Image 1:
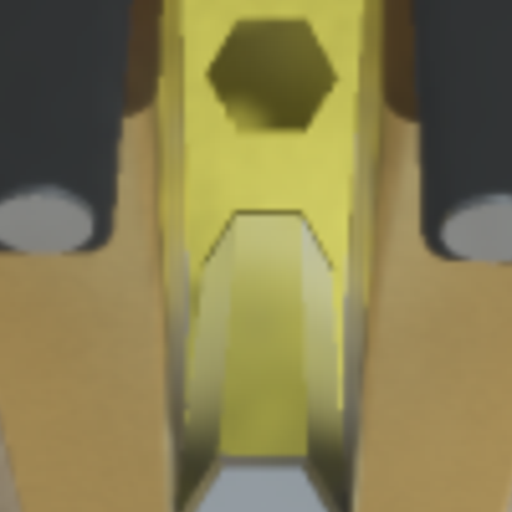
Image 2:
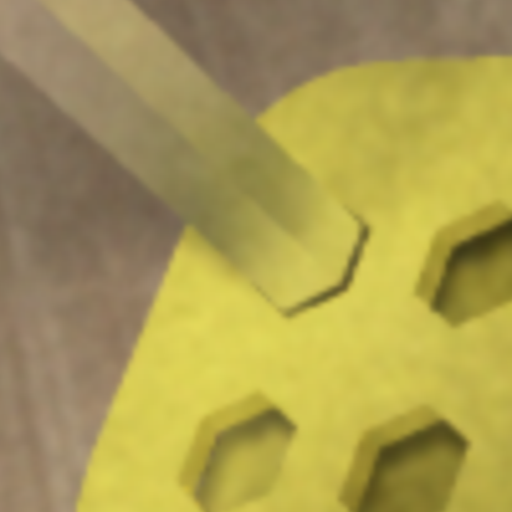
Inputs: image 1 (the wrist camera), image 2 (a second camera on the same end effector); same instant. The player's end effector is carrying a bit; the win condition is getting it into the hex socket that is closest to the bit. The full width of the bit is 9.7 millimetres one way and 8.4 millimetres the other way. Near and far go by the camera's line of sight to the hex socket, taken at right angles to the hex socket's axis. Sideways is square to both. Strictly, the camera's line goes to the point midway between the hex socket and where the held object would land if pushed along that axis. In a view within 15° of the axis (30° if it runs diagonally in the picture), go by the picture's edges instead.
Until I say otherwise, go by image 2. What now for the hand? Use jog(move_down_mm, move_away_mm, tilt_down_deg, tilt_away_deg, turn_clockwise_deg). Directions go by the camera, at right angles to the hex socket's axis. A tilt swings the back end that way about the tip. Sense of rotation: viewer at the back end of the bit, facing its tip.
jog(0.0, 0.0, 0, 0, 0)
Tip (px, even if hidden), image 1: (267, 267)
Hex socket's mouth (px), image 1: (267, 266)
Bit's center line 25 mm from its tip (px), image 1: (266, 343)
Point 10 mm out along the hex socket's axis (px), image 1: (267, 295)
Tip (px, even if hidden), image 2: (310, 256)
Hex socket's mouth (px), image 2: (311, 257)
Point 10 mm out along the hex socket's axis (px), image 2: (233, 184)
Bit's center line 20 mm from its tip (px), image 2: (149, 105)
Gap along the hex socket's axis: 0.2 mm
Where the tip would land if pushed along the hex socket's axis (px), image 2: (311, 257)
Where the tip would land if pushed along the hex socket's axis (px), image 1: (267, 266)
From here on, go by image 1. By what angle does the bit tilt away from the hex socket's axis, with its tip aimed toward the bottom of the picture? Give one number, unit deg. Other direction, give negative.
0
